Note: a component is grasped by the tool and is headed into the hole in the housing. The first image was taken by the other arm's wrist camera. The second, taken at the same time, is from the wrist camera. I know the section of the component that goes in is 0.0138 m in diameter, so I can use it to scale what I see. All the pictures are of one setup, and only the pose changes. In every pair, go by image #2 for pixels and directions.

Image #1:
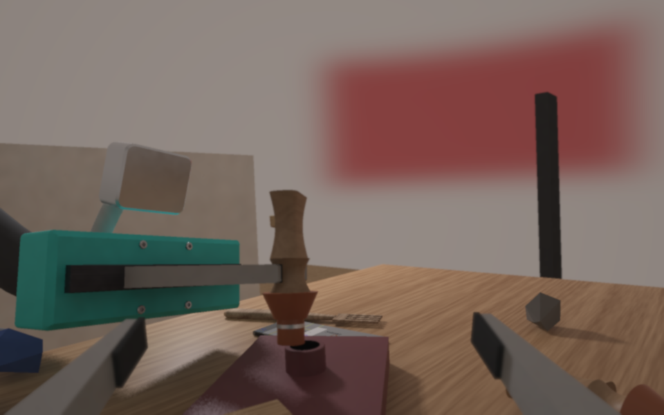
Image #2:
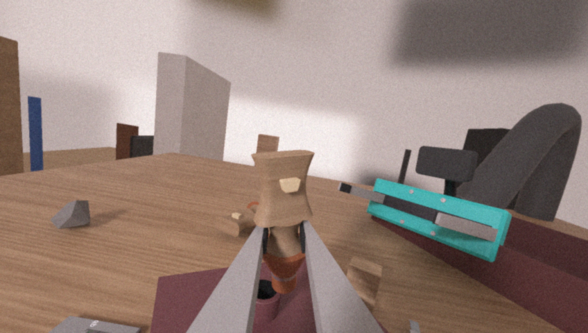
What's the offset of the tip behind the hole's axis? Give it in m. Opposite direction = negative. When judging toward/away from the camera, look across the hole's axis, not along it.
+0.0006
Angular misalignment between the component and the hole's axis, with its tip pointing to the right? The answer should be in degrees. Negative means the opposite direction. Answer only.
+8
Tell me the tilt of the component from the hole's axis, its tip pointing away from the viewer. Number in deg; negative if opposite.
+5
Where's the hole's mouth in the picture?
(263, 288)

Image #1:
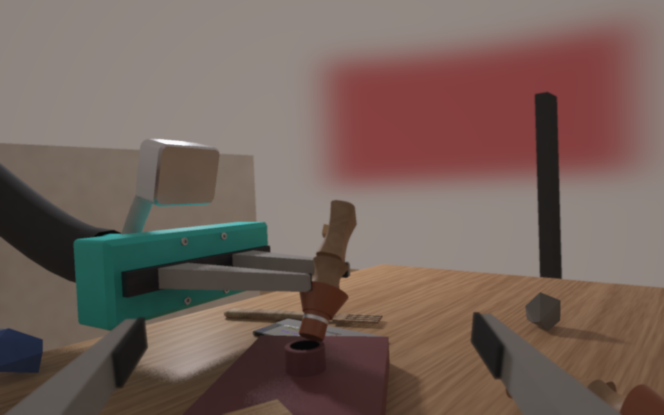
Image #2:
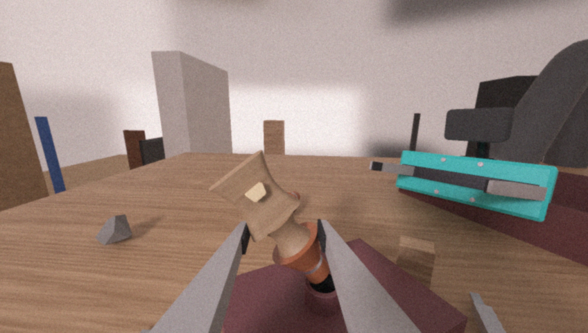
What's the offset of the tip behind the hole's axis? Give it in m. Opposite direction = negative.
+0.0023
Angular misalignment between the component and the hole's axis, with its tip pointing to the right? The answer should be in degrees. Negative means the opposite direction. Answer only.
+34
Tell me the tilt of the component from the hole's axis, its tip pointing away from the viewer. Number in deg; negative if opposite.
+10
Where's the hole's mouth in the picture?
(323, 282)

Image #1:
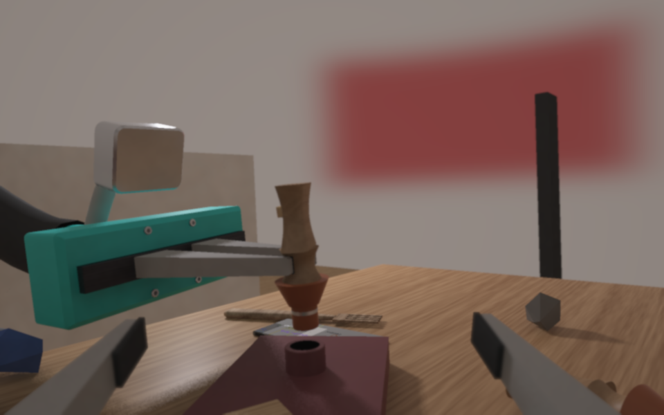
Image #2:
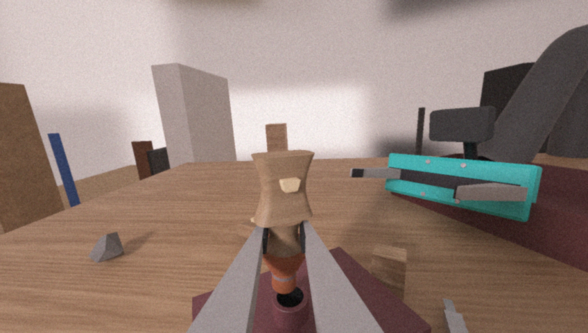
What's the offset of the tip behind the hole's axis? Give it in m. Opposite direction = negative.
-0.0006
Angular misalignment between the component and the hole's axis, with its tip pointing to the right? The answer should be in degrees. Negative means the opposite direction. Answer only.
-3
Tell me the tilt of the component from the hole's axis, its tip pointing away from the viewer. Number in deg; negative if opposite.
+1
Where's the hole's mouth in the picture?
(290, 296)
